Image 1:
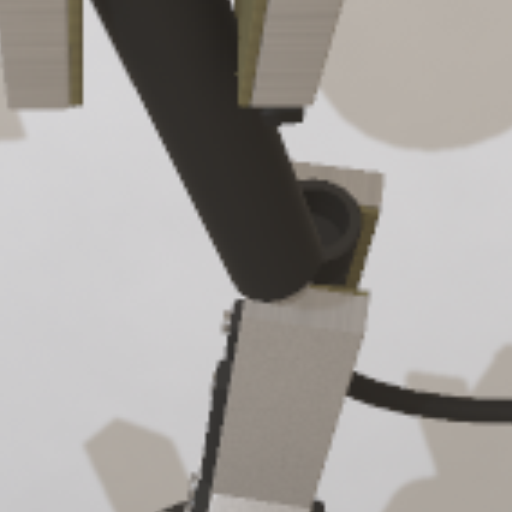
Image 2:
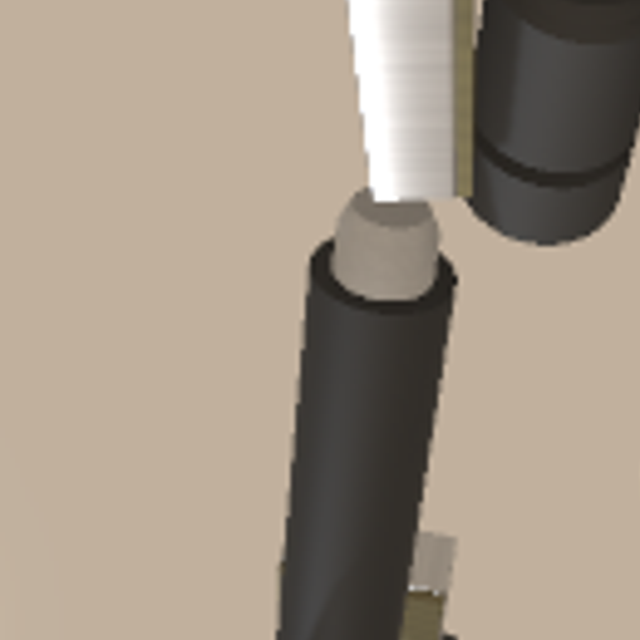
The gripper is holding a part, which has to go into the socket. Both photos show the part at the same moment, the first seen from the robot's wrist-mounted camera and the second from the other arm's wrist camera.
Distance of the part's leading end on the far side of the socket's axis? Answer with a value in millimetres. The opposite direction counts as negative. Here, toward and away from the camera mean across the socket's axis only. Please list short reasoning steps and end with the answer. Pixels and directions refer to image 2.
Image 2: leading end at [391, 206], socket at [539, 180]
Image 1: leading end at [285, 284], socket at [314, 218]
Let g be the gap along the axis, d the offset away from image 2's camera, and s the offset to the right in image 2
s ≈ -12.0 mm
In image 2 it looks 4.5 mm out along the axis: 0.66 g - 0.75 d - 0.04 s = 4.5
In image 1 it looks -1.7 mm across the axis (right is positive): 0.98 d - 0.2 s = -1.7
Solving: g = 1.3 mm, d = -4.2 mm
=> -4.2
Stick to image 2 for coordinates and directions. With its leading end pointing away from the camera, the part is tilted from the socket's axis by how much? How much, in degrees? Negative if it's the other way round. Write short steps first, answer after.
Leading end at [391, 206]
30 mm back along its center line: [356, 489]
If it were straight, that would be at [368, 411]
The difference has a component of 89.7 px towards the camera
At about 8.7 px/mm, that's 89.7 / 8.7 = 10.3 mm
Its back end leans asin(10.3 / 30) = 20° that way, so its leading end points away from the camera
=> 20
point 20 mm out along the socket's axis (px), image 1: [336, 128]
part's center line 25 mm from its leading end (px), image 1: [239, 179]
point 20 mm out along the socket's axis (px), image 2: [506, 326]
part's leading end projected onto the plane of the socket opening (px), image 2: [392, 194]
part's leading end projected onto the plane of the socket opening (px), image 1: [284, 289]
